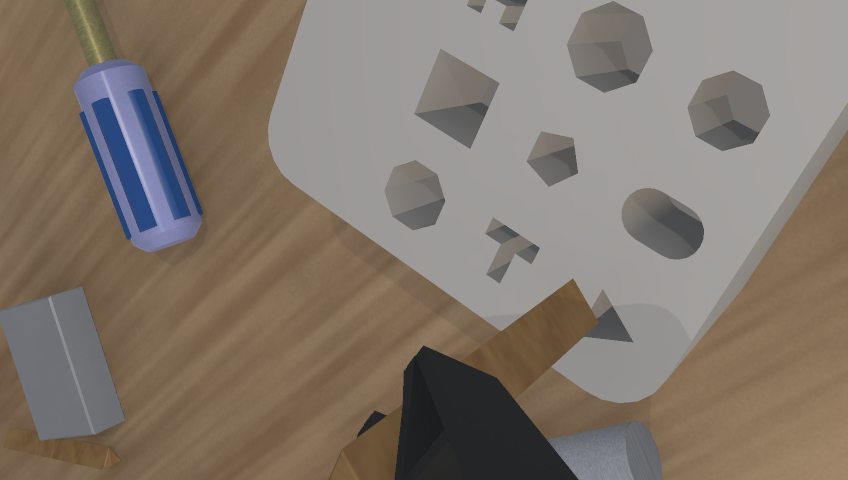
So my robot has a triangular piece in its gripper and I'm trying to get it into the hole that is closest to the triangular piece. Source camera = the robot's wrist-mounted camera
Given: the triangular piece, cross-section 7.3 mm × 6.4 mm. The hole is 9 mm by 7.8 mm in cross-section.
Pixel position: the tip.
(574, 305)
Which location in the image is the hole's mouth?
(603, 322)
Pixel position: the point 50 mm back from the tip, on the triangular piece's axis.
(381, 462)
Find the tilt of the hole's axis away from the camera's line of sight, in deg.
27 degrees
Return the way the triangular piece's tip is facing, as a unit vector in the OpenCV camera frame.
[0.52, -0.24, 0.82]
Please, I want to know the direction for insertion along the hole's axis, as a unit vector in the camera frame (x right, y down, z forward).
[0.52, -0.21, 0.83]
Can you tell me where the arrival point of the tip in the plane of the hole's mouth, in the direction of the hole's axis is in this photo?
(588, 296)
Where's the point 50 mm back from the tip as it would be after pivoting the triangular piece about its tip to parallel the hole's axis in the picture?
(379, 448)
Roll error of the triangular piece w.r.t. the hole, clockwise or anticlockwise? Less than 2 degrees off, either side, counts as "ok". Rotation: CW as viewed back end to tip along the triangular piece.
ok
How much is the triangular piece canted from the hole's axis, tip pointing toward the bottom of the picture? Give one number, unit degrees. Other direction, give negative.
-2
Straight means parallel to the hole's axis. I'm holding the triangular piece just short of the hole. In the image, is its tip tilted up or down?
Up
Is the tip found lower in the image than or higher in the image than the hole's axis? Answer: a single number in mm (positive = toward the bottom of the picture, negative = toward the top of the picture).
-3.7
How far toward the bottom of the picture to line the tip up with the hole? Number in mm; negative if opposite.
3.7
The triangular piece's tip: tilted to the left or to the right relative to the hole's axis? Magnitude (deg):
0 degrees
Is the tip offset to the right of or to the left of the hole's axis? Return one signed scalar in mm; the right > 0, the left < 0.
-2.6
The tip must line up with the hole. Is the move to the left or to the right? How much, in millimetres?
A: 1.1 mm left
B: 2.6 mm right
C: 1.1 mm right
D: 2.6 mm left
B
